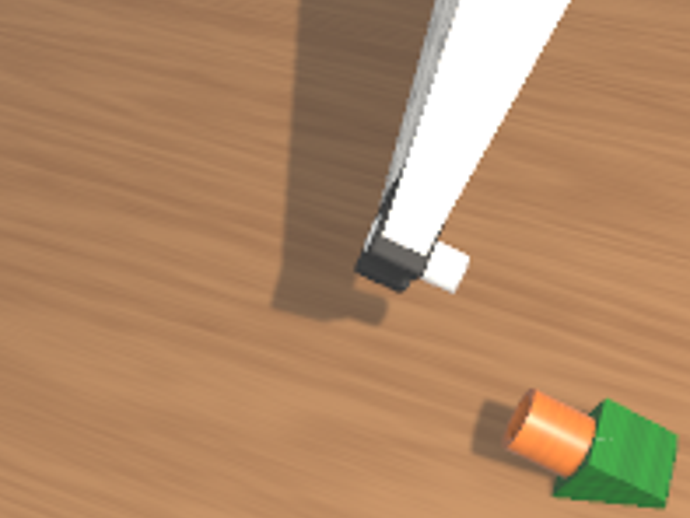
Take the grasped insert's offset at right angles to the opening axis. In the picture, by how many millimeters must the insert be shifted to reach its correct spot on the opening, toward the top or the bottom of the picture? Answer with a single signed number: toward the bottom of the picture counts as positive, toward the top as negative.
+19 mm
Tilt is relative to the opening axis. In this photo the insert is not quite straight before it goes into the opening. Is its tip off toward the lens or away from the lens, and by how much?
Toward the lens, 12°
